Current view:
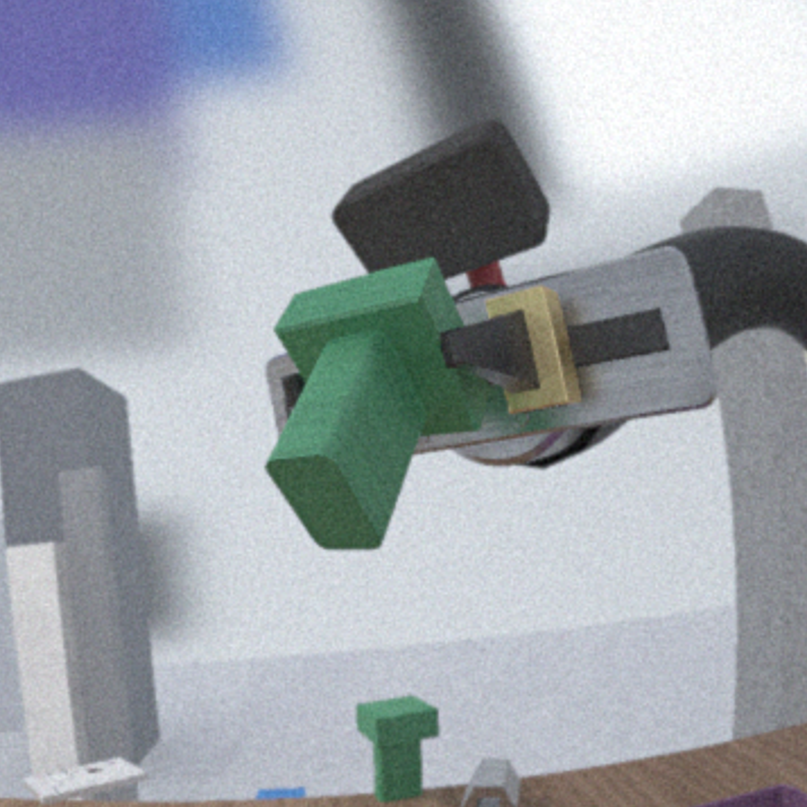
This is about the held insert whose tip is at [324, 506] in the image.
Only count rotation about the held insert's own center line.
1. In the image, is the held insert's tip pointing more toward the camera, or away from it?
toward
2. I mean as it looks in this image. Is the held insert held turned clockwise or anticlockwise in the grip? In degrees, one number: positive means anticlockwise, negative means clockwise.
-5
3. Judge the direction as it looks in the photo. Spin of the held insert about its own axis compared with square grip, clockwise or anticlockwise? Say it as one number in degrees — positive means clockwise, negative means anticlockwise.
5
